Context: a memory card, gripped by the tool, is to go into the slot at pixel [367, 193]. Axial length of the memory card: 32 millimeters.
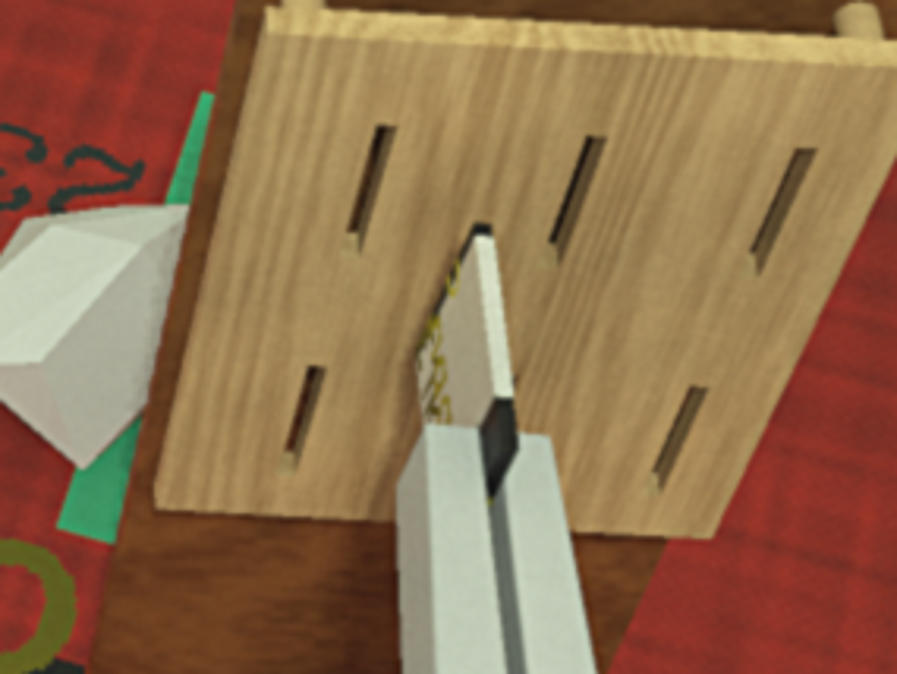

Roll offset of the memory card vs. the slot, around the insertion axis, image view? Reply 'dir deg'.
cw 5

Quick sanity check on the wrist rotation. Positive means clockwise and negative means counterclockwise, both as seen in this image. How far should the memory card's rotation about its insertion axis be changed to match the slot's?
-5°

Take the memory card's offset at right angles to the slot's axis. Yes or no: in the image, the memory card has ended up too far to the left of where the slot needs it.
No

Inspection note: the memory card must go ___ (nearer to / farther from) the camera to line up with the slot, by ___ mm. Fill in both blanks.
Nearer to, 3 mm

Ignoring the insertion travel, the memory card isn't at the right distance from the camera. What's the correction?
Bring it closer to the camera.

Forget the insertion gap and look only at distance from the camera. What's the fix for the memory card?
Move it toward the camera.
